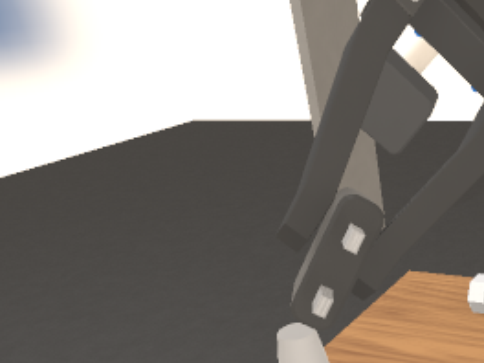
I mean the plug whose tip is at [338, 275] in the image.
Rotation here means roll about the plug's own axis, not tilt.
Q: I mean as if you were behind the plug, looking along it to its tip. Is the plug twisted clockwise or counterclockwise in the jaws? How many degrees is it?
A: Clockwise, 10°

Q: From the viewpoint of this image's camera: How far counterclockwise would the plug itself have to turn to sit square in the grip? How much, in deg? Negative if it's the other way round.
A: -10

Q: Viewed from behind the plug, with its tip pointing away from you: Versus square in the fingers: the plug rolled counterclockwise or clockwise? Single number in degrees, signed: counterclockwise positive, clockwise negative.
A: -10

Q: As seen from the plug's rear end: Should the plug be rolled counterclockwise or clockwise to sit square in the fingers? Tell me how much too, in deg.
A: Counterclockwise, 10°
